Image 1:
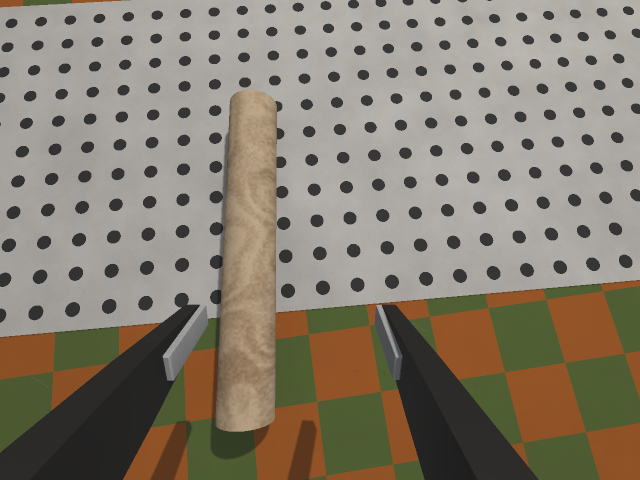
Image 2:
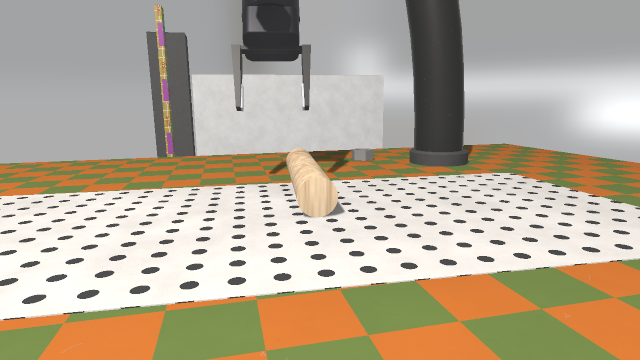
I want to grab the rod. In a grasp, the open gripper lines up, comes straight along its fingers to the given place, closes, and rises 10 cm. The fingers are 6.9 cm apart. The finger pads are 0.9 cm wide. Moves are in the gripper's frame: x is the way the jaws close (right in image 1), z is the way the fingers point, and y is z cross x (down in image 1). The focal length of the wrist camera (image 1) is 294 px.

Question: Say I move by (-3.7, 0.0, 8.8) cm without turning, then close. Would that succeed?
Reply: Yes

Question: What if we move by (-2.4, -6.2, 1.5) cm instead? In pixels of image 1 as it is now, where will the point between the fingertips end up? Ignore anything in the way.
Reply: (231, 156)

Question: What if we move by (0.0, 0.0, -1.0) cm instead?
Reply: (290, 327)

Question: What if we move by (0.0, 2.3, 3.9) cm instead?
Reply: (298, 312)

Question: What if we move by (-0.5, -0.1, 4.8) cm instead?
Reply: (288, 266)

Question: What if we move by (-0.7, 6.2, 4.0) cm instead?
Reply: (287, 368)

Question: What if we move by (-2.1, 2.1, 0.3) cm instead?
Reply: (245, 351)

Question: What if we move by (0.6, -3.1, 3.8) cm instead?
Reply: (309, 219)
